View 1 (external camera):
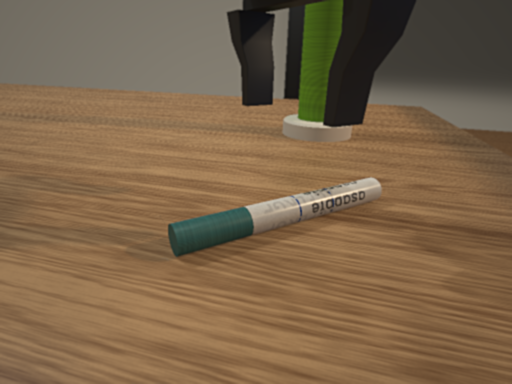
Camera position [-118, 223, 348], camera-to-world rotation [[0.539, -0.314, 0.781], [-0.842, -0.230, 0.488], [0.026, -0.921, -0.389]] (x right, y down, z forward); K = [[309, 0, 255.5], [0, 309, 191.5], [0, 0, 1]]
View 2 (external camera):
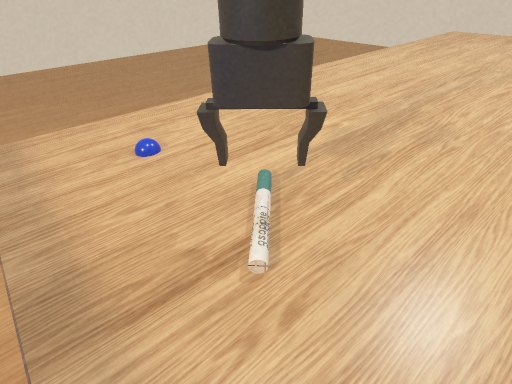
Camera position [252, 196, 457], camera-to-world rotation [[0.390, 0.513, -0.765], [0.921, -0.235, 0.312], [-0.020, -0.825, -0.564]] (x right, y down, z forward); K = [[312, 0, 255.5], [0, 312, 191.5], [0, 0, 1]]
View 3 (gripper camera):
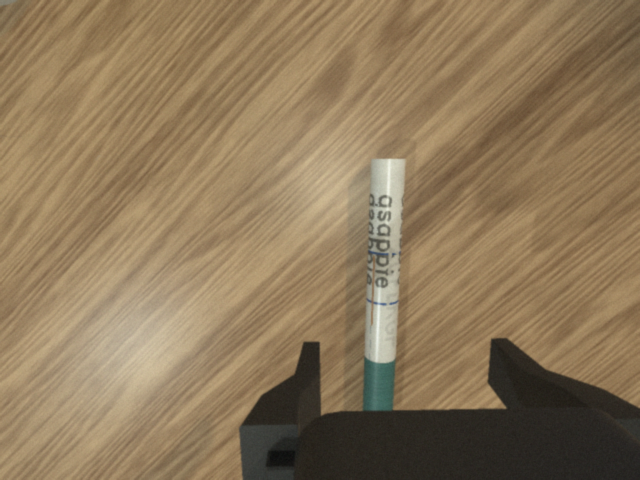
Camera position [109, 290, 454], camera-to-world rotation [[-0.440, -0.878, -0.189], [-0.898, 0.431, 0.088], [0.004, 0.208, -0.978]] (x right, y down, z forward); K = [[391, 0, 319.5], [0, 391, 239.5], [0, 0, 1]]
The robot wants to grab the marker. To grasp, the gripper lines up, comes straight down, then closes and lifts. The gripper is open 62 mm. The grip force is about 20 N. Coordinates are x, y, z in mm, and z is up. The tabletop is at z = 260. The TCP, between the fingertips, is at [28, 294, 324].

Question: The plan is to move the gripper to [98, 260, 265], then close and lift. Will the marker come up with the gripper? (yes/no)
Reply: yes

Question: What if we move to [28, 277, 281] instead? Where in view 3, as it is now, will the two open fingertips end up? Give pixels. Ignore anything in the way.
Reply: [350, 303] and [482, 300]

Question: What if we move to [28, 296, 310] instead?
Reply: [313, 349] and [468, 346]
